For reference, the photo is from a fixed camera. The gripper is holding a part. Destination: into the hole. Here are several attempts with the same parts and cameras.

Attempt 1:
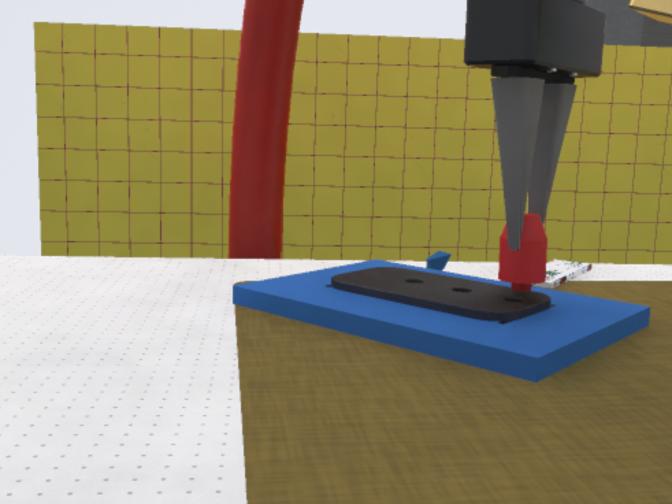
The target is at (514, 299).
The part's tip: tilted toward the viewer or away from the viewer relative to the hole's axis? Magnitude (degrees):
toward, 1 degree

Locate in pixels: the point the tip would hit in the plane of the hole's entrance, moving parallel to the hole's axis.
(521, 293)

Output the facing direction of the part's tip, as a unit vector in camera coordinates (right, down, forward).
[-0.01, 0.99, 0.13]

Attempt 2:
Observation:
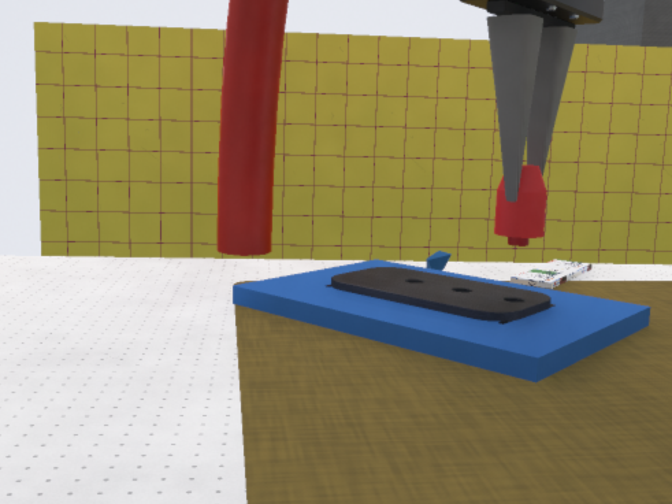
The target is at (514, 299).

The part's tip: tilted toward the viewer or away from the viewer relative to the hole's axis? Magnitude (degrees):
0 degrees

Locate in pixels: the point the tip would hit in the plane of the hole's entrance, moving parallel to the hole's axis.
(514, 299)

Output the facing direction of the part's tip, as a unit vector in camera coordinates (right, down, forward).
[-0.03, 0.99, 0.16]

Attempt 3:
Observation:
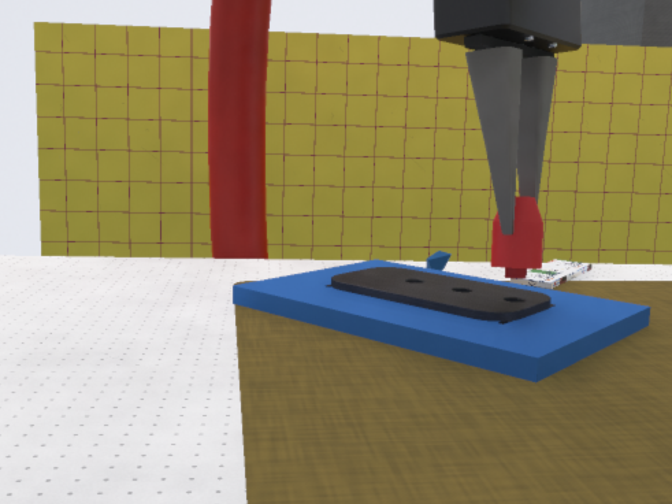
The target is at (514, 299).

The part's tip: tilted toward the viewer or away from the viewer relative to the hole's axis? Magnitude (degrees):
toward, 9 degrees

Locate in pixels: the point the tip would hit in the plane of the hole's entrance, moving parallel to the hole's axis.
(513, 305)

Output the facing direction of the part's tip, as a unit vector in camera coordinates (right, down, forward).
[-0.05, 1.00, 0.01]

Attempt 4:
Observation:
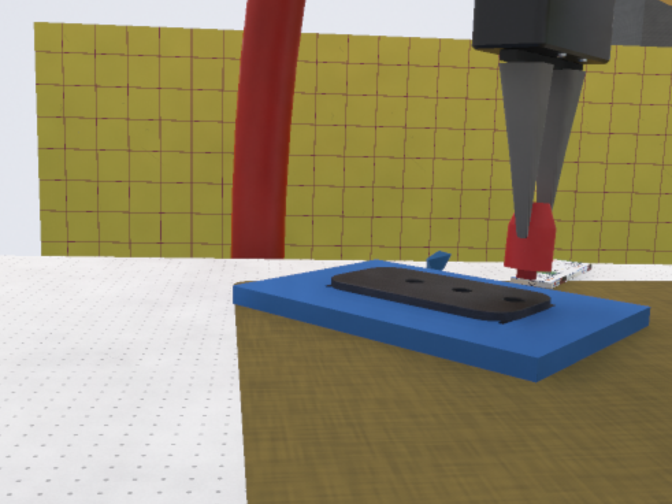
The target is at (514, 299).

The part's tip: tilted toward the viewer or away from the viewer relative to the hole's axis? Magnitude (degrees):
toward, 6 degrees

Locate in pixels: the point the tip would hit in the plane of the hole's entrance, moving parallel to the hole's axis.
(525, 295)

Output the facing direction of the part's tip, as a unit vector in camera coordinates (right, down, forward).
[-0.09, 0.99, 0.07]

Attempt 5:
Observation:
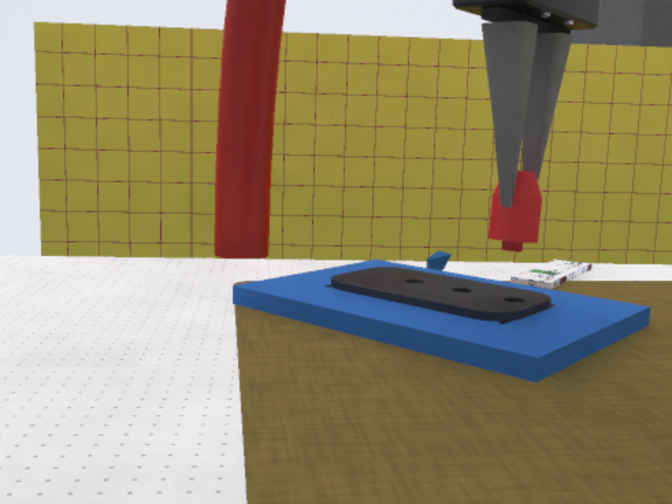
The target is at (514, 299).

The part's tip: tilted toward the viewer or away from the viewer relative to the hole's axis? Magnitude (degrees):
toward, 5 degrees

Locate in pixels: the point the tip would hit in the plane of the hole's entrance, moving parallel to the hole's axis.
(508, 300)

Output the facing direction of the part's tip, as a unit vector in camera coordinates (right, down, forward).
[-0.08, 0.99, 0.09]
